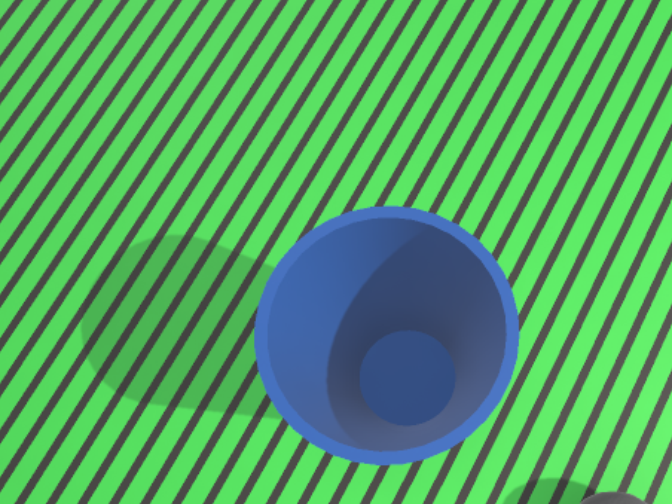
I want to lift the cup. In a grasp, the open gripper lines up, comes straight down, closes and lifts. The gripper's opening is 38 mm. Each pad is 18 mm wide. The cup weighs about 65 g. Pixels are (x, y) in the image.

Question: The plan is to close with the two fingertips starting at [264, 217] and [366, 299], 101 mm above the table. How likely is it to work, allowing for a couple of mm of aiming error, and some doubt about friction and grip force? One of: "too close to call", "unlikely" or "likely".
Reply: too close to call
